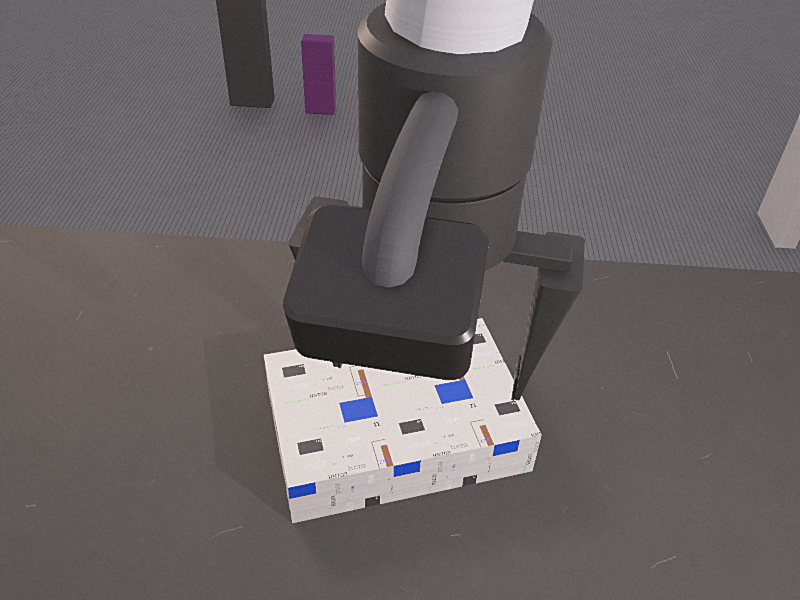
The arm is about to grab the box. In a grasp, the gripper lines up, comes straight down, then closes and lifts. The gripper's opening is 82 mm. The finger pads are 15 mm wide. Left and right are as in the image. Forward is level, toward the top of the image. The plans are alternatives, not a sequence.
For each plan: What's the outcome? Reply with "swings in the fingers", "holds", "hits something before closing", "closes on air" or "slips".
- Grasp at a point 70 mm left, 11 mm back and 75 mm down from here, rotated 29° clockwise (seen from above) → slips
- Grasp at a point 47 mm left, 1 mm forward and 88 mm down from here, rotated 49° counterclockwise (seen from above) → hits something before closing
